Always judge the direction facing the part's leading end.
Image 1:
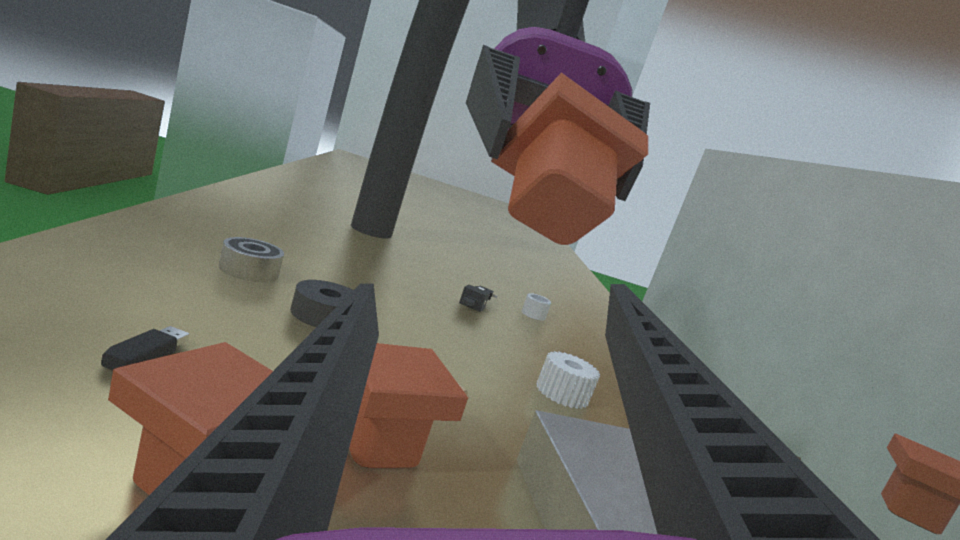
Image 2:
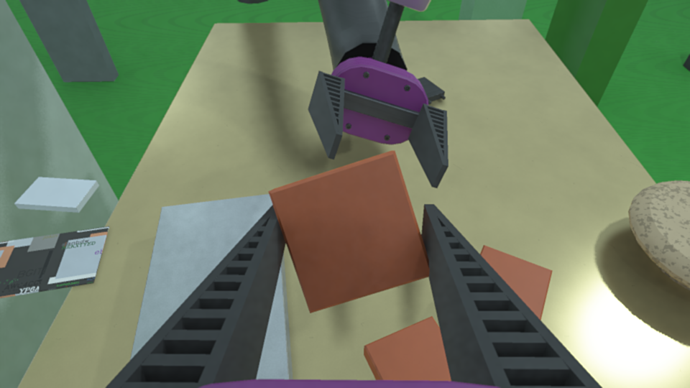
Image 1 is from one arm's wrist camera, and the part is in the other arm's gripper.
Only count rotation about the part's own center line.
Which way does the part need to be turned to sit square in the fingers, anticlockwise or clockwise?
anticlockwise

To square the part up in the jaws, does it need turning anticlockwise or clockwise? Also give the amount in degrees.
18 deg anticlockwise
